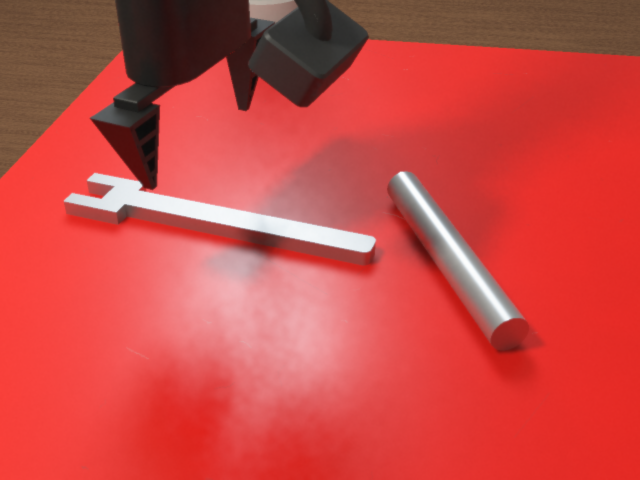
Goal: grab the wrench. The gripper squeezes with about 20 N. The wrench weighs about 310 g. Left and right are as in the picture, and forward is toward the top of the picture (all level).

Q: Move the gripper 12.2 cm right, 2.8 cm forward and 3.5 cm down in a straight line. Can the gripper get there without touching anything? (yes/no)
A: yes
